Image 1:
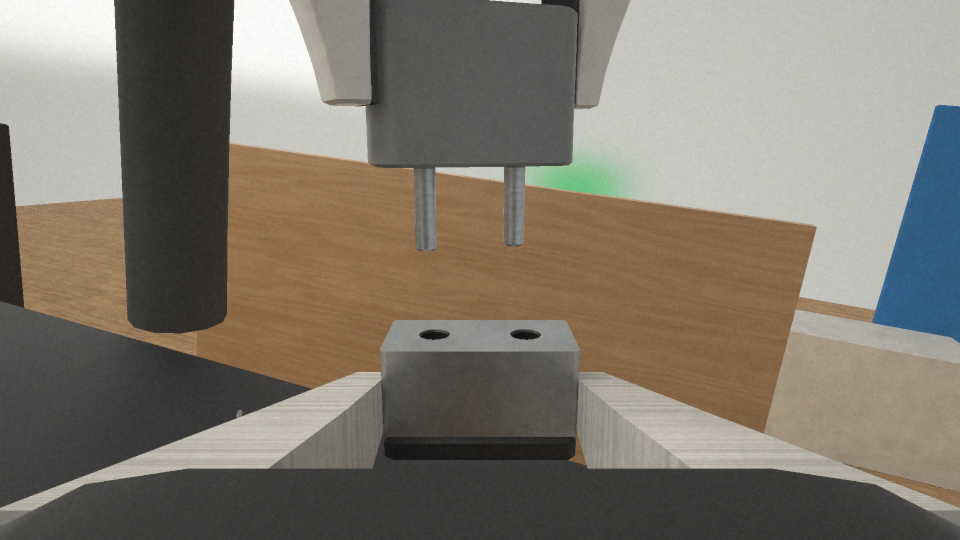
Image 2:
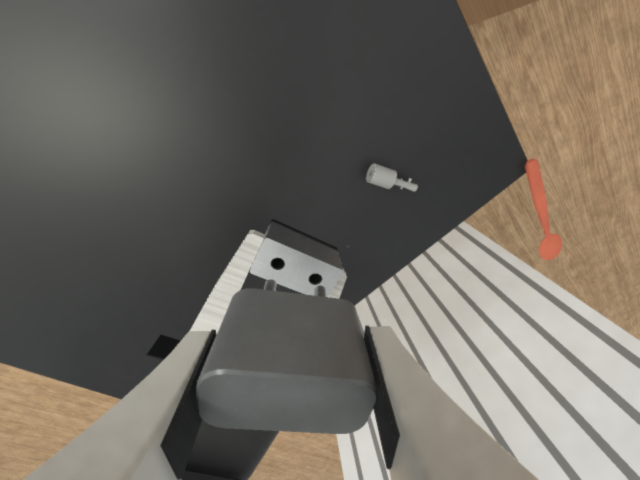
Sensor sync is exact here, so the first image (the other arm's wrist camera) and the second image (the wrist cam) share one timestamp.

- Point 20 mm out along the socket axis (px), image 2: (295, 299)
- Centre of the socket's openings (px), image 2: (296, 271)
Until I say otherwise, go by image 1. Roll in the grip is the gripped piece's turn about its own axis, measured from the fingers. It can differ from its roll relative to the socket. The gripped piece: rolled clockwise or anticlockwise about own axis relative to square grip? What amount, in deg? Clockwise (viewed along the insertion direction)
Clockwise, 10.2°
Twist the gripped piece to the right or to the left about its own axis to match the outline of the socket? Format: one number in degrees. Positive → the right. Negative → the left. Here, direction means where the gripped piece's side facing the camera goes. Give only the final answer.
-17.0
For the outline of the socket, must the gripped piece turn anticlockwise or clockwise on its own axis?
Clockwise
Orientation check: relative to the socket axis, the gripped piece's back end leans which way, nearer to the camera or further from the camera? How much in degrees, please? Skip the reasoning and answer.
Further, 0.1°
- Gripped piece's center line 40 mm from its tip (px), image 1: (470, 44)
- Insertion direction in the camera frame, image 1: [0.00, 0.97, 0.22]
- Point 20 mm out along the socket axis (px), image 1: (480, 239)
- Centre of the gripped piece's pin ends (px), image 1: (471, 247)
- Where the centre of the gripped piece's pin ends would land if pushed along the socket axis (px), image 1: (471, 327)
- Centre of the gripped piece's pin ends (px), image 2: (295, 286)
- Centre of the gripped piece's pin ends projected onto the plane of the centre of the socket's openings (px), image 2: (297, 262)
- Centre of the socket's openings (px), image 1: (480, 334)
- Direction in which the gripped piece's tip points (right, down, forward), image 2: [-0.05, -0.43, 0.90]
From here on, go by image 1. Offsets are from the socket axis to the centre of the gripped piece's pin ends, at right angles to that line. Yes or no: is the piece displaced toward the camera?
No
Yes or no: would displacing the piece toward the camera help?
Yes
